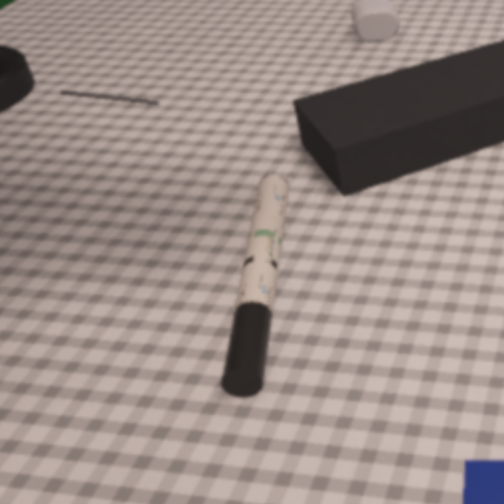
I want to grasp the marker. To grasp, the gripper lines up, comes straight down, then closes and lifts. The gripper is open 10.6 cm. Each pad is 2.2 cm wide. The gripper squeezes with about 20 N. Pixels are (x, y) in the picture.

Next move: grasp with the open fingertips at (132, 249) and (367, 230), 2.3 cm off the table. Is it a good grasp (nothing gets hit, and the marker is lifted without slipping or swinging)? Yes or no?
No
